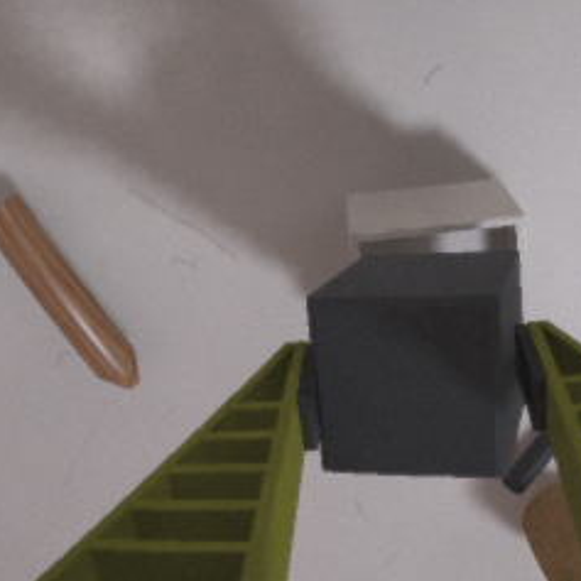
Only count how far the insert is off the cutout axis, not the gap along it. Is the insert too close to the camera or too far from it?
Too far
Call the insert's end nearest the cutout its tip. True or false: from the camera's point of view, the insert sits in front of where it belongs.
False
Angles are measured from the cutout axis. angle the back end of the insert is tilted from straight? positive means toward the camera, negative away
+14°
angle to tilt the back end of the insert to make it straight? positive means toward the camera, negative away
-14°
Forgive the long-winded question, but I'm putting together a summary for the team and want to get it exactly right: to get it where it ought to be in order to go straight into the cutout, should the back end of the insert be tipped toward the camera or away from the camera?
Away
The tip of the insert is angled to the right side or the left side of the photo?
It is angled to the right side.
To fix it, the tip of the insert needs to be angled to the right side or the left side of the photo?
It needs to be angled to the left side.
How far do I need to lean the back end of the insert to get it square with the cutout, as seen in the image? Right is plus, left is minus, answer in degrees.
14°
